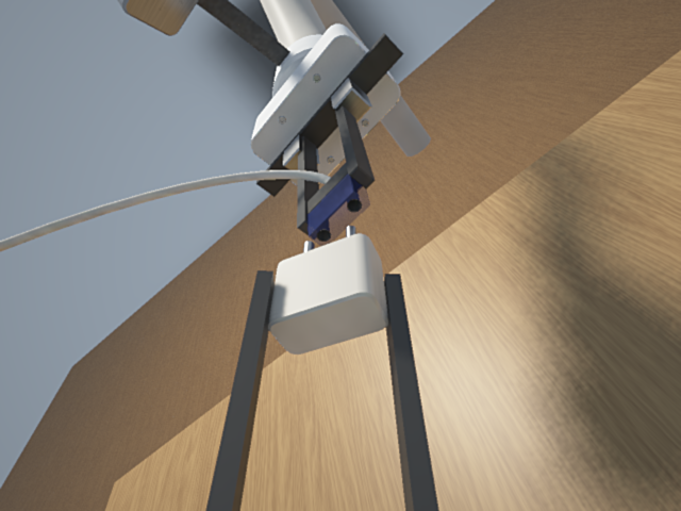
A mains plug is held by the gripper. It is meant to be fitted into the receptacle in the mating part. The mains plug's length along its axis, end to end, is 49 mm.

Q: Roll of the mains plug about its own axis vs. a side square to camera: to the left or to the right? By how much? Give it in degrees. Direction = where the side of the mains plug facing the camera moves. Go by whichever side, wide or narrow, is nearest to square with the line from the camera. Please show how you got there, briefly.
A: Across its tip, its midline runs from x=305, y=245 to x=355, y=227
Square to the camera, that would run from x=302, y=236 to x=358, y=237
So it's rolled about 26° to the left
Answer: 26° left
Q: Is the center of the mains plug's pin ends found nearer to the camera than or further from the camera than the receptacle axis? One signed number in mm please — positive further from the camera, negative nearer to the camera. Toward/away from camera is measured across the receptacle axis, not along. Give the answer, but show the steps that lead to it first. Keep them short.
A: Tip at x=330, y=236, receptacle at x=338, y=221
Gap along the axis ≈ 5.4 mm
Pushed straight in, it lands at x=329, y=229
Its miss has a component of 7.6 px further from the camera
Scale that way ≈ 2.03 px/mm
Offset = 7.6 / 2.03 = 3.7 mm
Answer: 3.7
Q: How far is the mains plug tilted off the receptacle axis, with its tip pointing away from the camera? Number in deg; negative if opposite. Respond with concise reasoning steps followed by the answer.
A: If it were straight, the mains plug would be seen about 33° from end-on
It's seen about 37° from end-on
Its back end leans 37 - 33 = 4° further from the camera, so its tip points nearer to the camera
Answer: -4
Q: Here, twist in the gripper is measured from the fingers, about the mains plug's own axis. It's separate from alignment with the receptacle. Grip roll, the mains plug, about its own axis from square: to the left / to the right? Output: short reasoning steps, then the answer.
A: Across its tip, its midline runs from x=305, y=245 to x=355, y=227
Square in the fingers, that would run from x=302, y=236 to x=358, y=237
So it's rolled about 26° to the left
Answer: Left
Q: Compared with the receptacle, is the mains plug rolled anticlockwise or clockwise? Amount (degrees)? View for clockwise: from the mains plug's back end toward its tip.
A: 23° clockwise
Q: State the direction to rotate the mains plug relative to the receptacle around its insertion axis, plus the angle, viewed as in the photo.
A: counterclockwise, 23°
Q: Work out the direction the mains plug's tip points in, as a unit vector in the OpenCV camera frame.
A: [0.00, -0.64, 0.77]
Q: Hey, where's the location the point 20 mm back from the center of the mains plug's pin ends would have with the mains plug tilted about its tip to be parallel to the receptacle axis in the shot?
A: x=332, y=265
